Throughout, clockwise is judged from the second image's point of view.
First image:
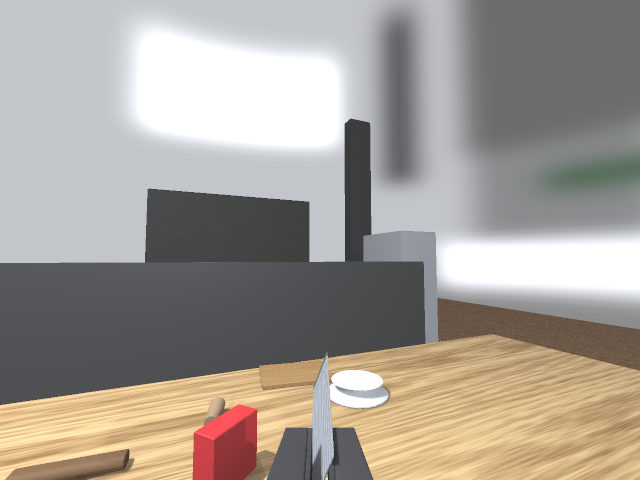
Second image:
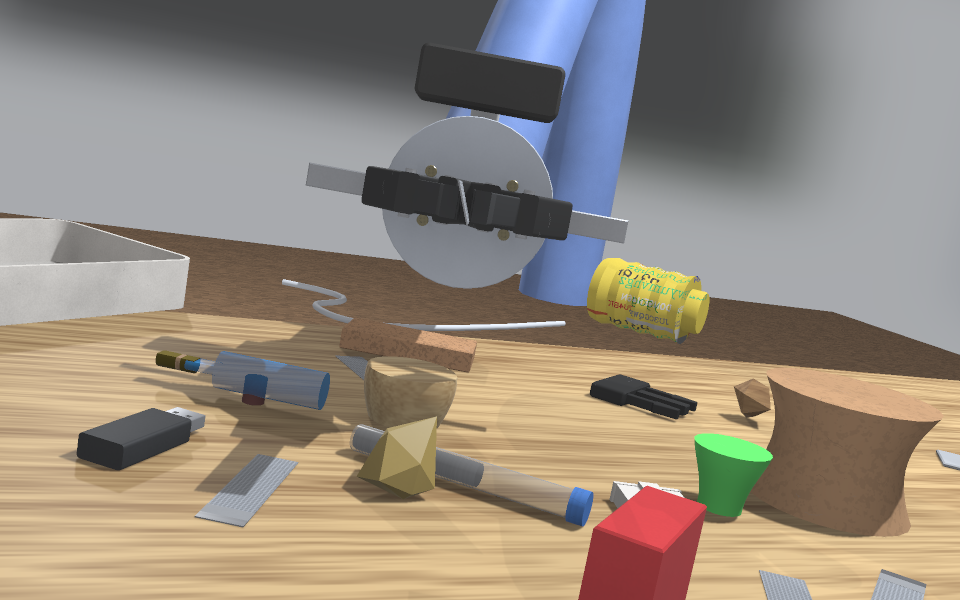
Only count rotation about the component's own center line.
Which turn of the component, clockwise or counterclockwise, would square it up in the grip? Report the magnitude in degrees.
21.1° clockwise
